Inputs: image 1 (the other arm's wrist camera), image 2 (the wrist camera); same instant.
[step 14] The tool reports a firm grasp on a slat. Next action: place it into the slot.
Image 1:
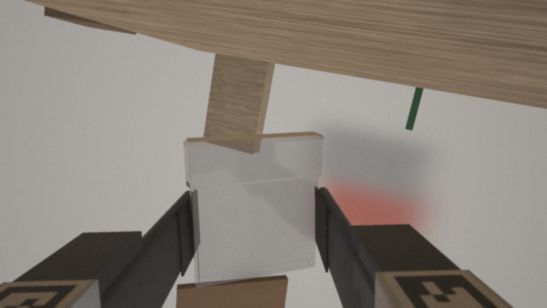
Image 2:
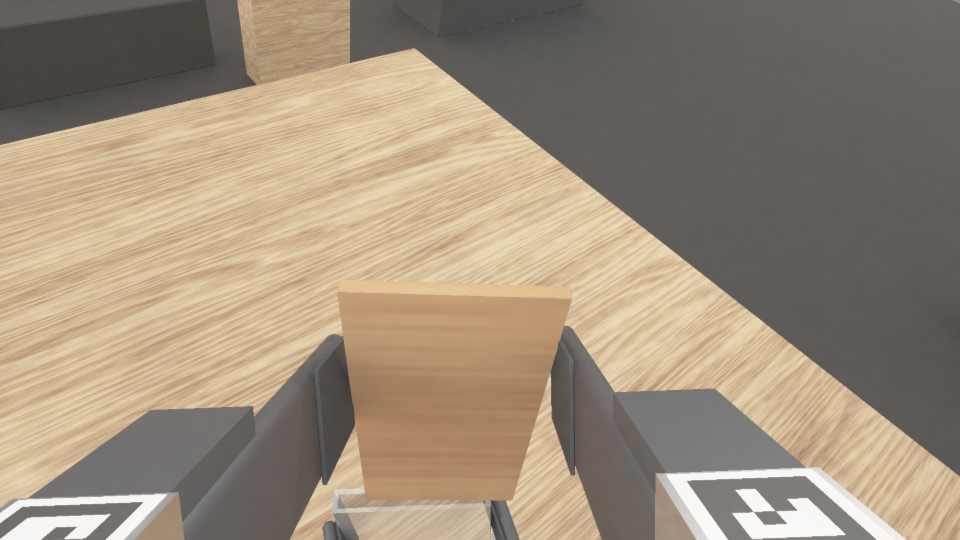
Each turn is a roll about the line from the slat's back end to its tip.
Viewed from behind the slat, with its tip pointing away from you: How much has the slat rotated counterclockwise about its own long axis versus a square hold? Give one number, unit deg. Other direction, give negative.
0
